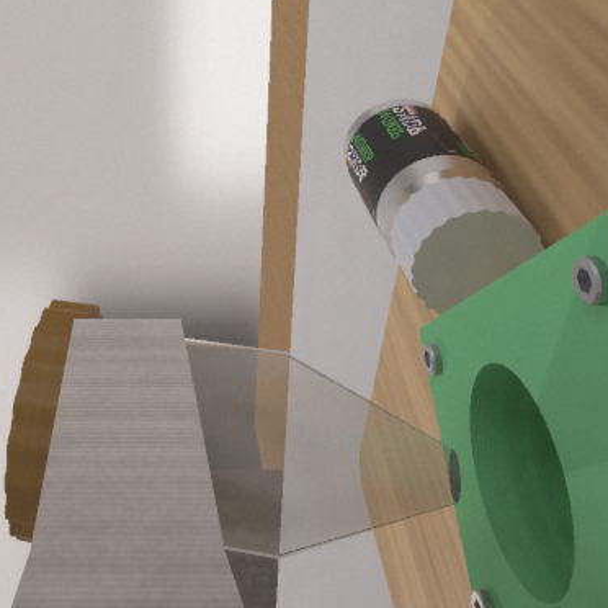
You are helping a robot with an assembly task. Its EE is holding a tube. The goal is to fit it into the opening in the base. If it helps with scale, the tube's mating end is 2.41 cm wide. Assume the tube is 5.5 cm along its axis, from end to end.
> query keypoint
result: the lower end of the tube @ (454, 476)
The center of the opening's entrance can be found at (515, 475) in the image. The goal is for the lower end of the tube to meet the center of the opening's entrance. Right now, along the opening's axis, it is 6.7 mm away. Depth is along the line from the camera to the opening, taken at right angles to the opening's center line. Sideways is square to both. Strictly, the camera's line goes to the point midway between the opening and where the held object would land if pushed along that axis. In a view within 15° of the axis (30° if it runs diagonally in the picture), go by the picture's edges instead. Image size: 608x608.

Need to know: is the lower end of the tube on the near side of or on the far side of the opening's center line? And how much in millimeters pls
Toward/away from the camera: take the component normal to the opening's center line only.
2.5 mm to the far side
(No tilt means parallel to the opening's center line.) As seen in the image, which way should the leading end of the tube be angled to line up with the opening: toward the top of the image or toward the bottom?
top
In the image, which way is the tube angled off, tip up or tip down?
Tip down
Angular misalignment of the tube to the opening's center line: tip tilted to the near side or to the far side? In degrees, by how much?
6° to the near side
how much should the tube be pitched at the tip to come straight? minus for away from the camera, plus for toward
-6°
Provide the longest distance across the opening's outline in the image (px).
249
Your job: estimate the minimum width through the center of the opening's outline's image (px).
85
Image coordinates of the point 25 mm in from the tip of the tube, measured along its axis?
(257, 445)
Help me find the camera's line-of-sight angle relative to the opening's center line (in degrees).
67
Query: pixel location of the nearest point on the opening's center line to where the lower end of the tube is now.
(461, 475)
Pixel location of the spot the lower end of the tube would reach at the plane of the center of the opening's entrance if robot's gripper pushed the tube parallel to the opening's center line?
(506, 475)
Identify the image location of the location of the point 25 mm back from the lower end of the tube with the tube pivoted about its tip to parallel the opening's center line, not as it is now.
(259, 477)
